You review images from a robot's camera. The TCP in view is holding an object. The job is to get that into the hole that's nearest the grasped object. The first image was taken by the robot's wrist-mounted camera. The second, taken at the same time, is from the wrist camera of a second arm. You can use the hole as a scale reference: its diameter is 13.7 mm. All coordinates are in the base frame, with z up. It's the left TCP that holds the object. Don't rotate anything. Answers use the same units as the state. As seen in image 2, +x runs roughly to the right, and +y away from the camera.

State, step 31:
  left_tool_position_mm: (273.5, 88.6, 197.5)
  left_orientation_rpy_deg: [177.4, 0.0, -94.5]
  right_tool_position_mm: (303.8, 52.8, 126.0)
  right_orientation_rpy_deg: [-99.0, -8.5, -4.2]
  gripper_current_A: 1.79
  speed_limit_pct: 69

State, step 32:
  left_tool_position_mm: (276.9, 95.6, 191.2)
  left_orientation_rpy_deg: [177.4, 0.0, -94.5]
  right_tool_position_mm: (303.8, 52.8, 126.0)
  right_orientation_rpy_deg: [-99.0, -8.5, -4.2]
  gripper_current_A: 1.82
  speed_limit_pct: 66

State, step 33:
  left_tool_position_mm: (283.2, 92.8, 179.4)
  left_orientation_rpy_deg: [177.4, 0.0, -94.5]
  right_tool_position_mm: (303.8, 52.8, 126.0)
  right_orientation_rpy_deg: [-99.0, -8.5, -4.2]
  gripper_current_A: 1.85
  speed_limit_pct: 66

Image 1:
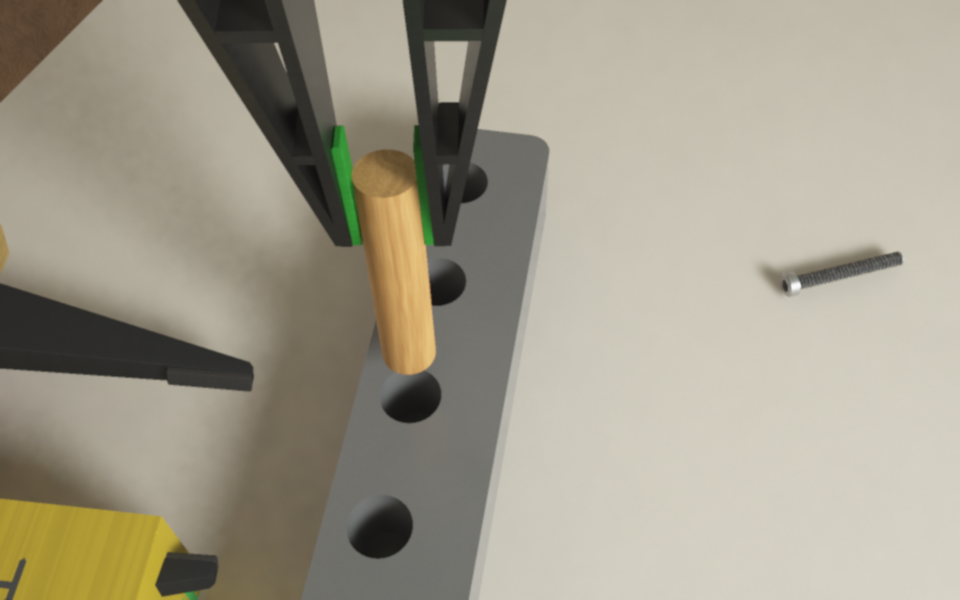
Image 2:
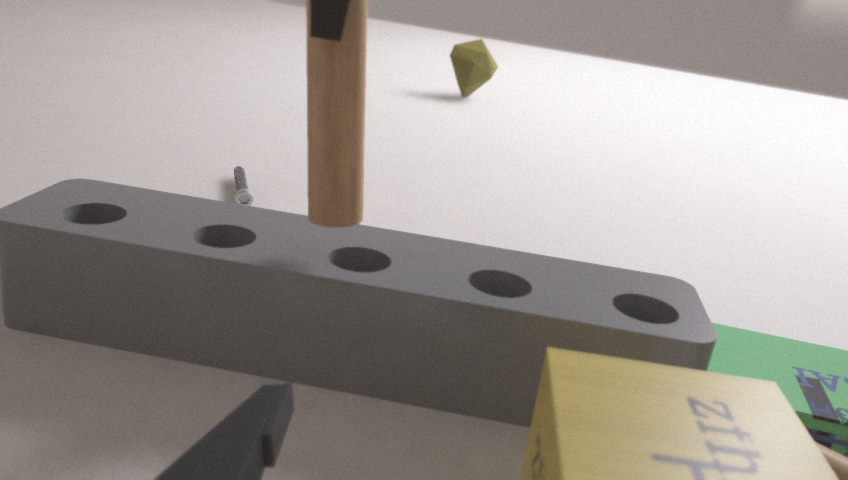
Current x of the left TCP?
283.2 mm
